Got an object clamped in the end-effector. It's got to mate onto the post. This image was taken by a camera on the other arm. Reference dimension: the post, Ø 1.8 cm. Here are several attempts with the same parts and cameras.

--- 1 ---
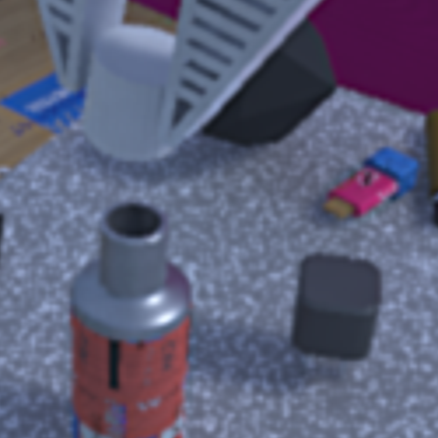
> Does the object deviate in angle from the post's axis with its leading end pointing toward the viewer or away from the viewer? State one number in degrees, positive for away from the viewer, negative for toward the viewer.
4
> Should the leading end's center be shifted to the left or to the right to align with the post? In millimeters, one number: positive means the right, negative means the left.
2
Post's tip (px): (134, 220)
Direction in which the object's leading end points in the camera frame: [-0.20, 0.69, 0.69]

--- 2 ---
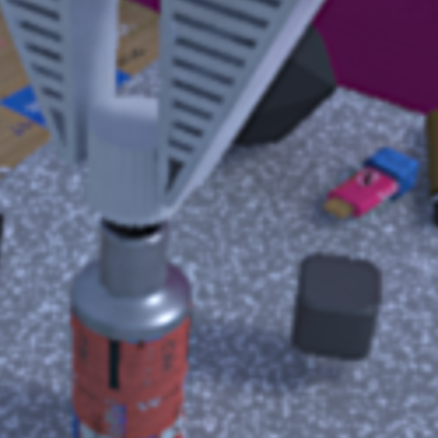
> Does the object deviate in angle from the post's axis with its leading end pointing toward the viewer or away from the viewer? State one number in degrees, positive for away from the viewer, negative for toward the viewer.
0
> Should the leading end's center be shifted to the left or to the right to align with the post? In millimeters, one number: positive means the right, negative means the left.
0
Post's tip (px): (134, 220)
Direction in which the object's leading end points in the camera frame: [-0.07, 0.76, 0.65]

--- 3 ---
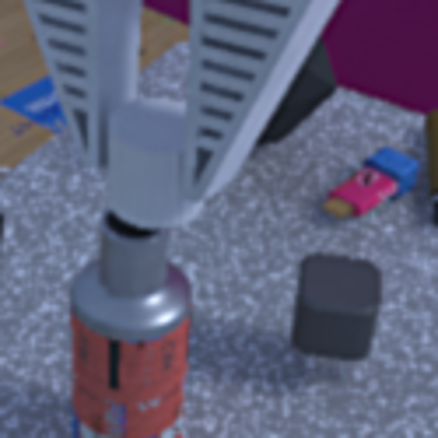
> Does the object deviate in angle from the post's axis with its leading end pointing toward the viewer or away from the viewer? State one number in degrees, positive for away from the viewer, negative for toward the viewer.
1
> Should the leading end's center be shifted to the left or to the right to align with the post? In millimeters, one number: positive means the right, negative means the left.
-5
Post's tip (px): (134, 220)
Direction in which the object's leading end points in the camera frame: [-0.09, 0.75, 0.66]

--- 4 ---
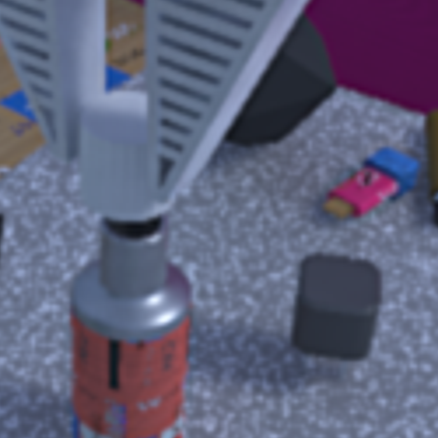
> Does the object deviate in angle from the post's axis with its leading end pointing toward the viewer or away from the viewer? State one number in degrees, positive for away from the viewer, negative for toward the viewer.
0
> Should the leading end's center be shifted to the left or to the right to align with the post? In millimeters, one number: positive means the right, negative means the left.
2
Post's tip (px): (134, 220)
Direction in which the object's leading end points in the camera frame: [-0.07, 0.76, 0.65]

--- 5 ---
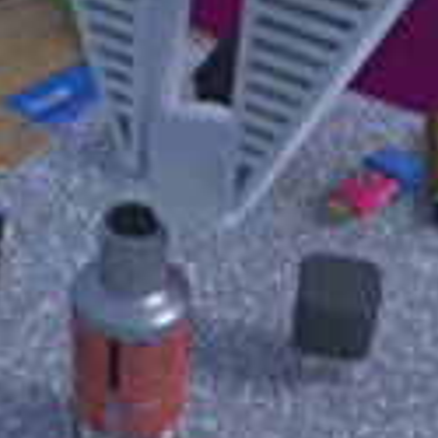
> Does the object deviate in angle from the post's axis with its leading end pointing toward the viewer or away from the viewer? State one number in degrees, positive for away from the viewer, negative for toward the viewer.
6
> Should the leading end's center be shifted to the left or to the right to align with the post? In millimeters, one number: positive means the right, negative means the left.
-16
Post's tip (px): (134, 220)
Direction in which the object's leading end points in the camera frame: [0.01, 0.68, 0.73]

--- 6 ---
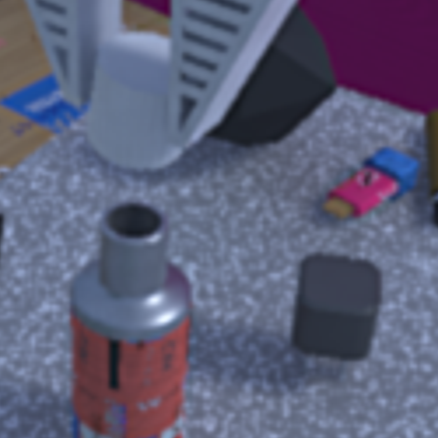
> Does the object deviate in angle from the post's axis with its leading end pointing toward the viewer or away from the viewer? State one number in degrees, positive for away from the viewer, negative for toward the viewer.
5
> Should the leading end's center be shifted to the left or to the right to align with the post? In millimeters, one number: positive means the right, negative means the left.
0
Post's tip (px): (134, 220)
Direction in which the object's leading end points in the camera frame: [-0.20, 0.68, 0.70]

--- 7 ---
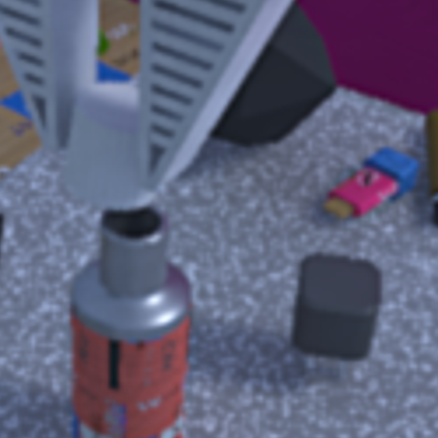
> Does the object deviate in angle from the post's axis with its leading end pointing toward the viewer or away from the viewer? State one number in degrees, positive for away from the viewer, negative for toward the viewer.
-3
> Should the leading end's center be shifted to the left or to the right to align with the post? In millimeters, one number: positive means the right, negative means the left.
6
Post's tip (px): (134, 220)
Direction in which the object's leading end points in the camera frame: [-0.22, 0.77, 0.59]

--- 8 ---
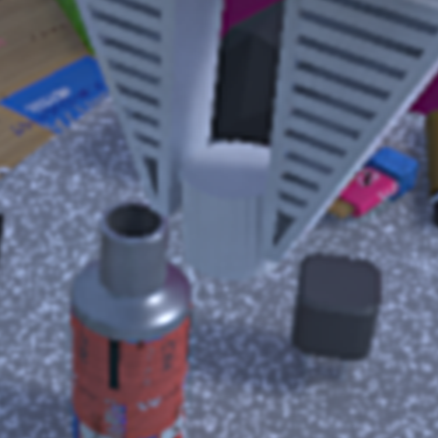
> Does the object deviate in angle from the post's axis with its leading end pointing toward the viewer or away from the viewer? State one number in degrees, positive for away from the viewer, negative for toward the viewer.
-3
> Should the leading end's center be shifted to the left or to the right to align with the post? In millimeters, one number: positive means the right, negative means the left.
-25
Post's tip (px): (134, 220)
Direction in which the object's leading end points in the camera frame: [0.01, 0.79, 0.61]
